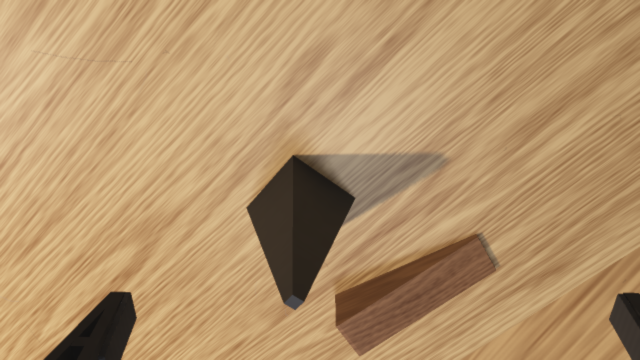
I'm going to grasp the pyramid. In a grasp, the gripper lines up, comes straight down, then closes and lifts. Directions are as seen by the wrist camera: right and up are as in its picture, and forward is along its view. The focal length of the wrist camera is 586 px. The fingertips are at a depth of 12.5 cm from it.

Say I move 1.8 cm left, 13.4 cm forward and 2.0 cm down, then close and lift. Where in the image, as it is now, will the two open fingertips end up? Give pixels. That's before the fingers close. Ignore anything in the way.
[188, 284] and [419, 285]

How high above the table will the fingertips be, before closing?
4.7 cm

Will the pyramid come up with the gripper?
No

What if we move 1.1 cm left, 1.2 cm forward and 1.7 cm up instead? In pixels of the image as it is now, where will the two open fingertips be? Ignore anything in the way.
[104, 220] and [539, 221]

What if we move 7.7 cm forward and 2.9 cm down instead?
[205, 340] and [500, 341]
